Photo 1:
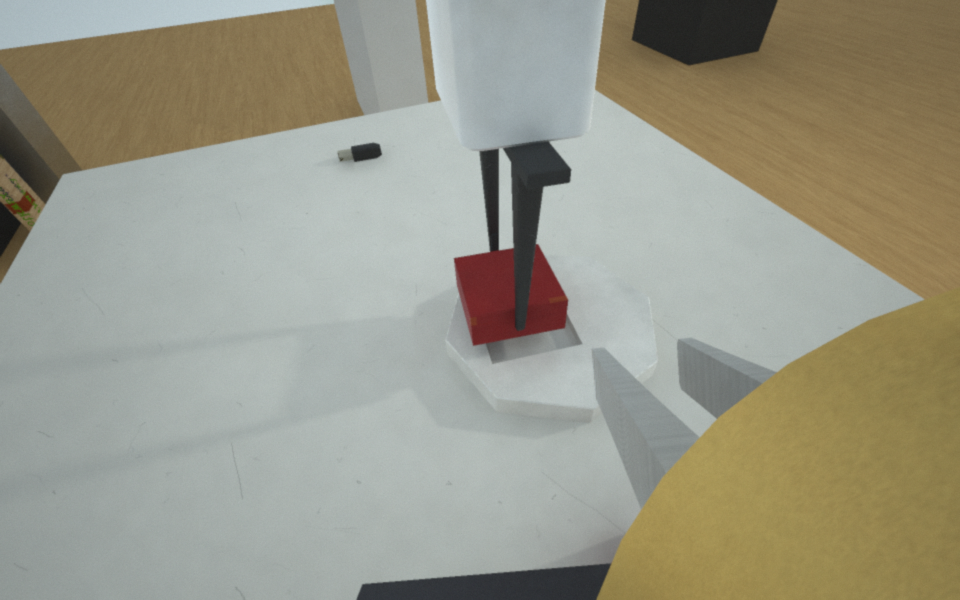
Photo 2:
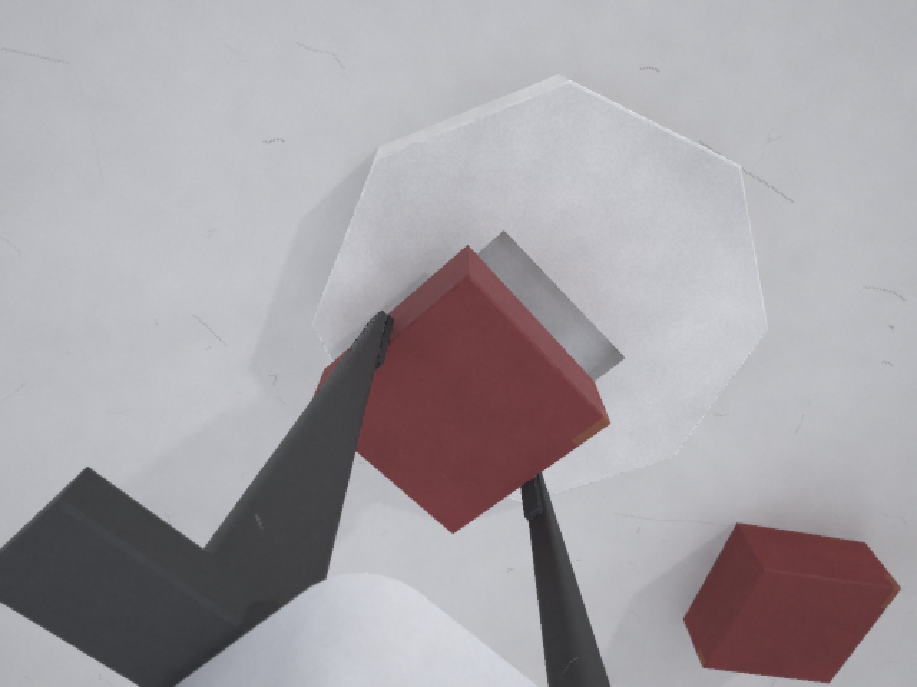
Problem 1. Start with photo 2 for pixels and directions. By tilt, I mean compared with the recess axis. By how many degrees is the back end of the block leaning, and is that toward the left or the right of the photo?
2°, toward the left.
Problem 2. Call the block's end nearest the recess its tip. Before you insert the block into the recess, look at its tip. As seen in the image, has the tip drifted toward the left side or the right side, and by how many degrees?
The right side, 2 degrees
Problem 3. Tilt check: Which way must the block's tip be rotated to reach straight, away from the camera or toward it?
The tip must be rotated 3° toward the camera.
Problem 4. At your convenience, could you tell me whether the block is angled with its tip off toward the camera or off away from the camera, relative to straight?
Away
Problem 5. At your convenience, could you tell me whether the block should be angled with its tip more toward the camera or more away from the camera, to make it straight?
Toward
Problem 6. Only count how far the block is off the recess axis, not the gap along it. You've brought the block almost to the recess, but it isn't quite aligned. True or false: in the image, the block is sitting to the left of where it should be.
True
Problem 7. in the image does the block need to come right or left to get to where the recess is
right
